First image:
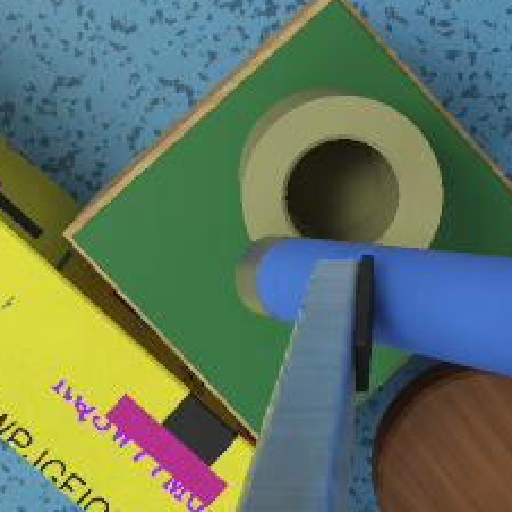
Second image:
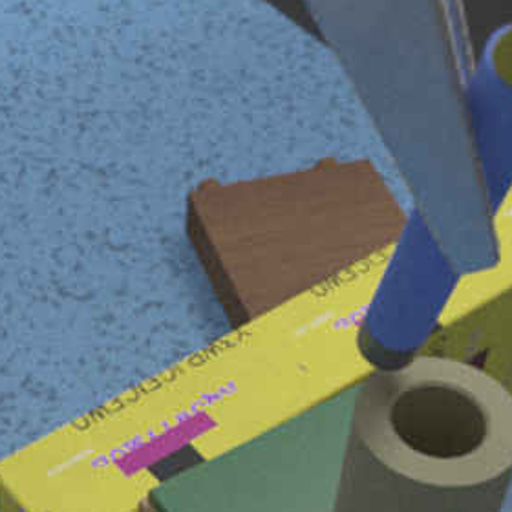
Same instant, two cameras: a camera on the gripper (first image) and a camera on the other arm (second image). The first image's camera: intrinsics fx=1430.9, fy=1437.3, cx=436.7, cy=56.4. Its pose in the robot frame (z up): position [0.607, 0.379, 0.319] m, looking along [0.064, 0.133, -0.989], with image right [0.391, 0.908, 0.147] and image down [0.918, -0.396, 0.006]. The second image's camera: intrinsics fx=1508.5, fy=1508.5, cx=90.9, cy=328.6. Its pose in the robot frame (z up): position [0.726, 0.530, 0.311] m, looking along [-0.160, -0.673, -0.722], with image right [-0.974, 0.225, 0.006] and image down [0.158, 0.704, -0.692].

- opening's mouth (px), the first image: [343, 196]
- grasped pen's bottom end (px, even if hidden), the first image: [271, 275]
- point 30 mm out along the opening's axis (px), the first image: [364, 222]
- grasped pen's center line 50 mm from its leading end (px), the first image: [438, 303]
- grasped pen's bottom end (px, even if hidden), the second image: [386, 344]
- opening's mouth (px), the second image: [438, 419]
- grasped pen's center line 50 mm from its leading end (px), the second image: [462, 193]
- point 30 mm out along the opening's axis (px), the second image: [473, 289]
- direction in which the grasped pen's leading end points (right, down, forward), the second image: [-0.03, 0.42, 0.91]
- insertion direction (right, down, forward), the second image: [-0.01, 0.69, 0.72]
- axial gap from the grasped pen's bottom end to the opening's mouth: 5 mm
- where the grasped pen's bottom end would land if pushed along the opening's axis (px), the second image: [381, 366]
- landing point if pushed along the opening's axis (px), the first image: [269, 269]

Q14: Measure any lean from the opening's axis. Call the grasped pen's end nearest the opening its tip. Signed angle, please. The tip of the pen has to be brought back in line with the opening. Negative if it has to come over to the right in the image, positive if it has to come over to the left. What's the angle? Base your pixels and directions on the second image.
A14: -7°

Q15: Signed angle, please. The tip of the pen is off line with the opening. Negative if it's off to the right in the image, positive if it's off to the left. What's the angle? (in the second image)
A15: 7°

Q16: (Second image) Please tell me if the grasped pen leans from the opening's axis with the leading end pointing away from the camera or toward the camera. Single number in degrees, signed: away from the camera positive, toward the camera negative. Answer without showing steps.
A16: 17

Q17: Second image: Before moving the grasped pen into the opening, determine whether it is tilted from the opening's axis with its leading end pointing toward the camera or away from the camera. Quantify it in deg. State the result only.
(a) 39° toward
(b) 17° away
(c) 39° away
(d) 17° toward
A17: b

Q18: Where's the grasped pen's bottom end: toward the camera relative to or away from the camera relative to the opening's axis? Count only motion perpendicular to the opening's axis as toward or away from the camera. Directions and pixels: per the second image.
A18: away

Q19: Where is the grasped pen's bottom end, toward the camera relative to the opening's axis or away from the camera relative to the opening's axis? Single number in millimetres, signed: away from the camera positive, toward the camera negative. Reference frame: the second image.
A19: 9

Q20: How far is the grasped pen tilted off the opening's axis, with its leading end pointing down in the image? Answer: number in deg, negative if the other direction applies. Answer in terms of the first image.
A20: 5

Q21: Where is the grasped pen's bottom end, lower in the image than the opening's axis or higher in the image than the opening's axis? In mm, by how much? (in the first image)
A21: lower, 10 mm

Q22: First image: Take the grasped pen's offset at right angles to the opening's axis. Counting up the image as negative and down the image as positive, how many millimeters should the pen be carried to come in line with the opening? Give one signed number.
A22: -10 mm
